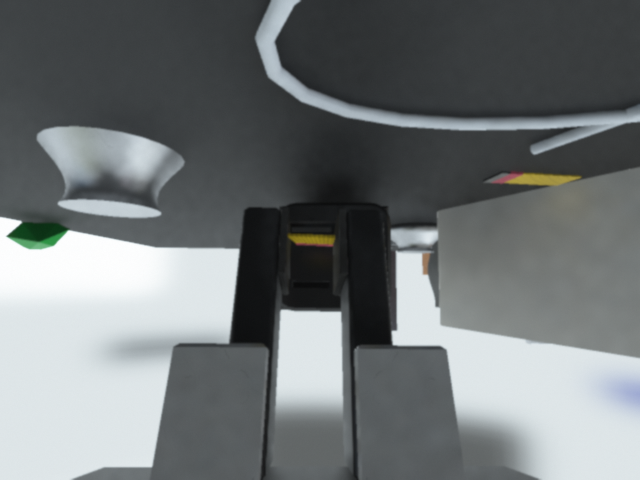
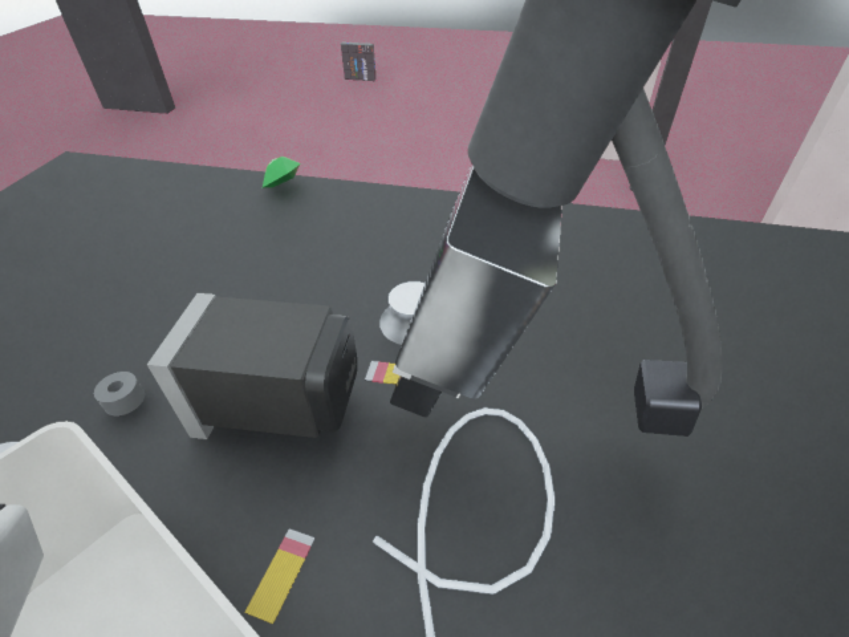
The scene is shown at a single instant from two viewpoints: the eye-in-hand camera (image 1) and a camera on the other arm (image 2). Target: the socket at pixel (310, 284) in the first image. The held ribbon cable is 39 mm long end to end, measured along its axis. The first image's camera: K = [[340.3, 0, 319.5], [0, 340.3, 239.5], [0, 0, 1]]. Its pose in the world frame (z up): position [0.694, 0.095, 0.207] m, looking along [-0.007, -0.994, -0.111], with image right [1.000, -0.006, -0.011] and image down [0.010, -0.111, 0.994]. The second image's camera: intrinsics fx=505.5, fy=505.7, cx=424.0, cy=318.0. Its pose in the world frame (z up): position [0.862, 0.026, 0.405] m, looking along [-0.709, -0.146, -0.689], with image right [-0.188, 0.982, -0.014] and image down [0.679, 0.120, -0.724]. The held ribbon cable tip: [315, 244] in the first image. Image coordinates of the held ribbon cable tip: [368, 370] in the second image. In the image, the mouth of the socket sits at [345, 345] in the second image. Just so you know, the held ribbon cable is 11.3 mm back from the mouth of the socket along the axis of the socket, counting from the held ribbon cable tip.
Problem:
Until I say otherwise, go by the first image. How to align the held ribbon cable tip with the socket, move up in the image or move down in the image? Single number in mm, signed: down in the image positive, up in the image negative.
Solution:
16.1

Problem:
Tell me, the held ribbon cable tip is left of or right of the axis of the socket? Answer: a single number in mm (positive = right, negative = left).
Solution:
2.6

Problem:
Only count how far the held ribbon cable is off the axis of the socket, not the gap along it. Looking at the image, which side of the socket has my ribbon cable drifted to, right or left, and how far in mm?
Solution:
Right, 2.6 mm

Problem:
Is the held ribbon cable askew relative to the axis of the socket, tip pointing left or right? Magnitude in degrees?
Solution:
2° left

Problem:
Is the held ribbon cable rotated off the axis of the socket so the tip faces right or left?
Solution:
left

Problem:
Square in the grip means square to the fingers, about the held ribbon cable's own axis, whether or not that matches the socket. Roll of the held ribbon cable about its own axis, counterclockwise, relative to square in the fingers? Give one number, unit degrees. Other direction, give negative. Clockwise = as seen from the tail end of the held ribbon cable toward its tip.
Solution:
-2

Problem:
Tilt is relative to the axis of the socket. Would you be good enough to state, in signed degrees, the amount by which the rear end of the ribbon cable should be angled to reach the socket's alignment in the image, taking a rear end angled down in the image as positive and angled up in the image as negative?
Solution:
-2°

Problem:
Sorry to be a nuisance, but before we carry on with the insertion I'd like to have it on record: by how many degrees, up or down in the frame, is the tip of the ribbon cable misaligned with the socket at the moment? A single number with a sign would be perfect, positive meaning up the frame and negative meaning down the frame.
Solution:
+2°
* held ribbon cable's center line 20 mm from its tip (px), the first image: [313, 240]
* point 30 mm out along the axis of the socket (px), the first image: [303, 286]
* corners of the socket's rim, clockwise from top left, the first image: [293, 281], [328, 281], [328, 287], [293, 287]
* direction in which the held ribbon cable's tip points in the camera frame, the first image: [0.02, 0.08, 1.00]
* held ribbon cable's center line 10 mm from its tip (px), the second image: [386, 372]
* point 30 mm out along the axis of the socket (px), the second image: [401, 350]
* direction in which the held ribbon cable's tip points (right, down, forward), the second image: [-0.98, -0.09, 0.16]
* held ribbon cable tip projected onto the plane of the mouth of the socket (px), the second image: [348, 368]
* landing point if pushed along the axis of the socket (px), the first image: [317, 247]
